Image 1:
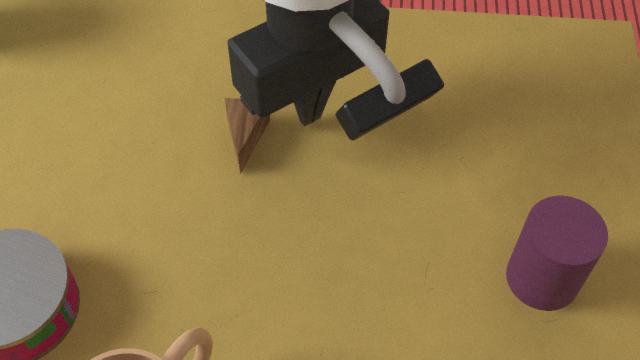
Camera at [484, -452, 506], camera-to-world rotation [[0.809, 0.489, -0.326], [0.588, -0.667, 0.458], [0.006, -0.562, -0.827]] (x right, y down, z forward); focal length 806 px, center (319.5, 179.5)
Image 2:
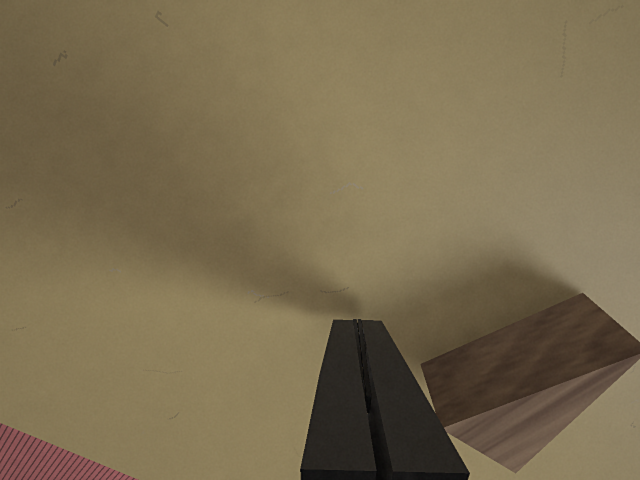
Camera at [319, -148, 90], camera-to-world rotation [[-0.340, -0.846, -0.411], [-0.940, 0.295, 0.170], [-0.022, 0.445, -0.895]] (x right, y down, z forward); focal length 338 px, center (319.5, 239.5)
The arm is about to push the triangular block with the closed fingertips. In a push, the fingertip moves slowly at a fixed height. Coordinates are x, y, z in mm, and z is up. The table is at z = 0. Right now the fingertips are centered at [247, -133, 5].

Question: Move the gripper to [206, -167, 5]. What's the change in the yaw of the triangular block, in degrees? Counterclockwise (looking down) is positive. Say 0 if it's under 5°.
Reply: 56

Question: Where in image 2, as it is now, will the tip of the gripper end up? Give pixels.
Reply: [484, 388]

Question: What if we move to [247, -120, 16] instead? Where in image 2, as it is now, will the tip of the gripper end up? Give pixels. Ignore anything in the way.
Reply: [318, 361]

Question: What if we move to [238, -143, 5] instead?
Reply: [393, 338]

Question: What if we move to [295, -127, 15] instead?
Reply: [279, 211]

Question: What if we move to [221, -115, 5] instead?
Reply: [332, 392]
